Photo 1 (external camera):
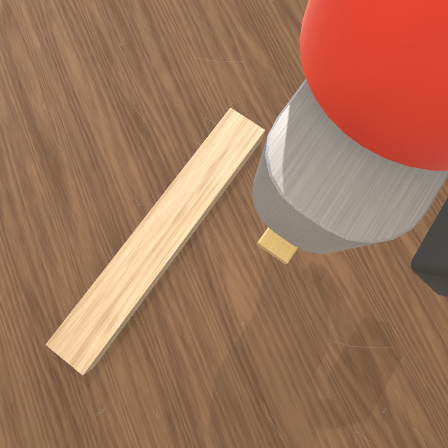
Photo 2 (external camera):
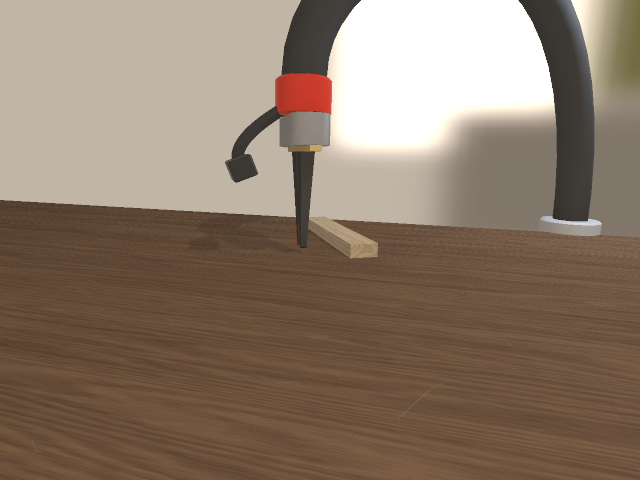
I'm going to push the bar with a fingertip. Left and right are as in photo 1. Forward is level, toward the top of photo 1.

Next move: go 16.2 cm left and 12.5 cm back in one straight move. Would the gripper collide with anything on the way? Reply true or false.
true
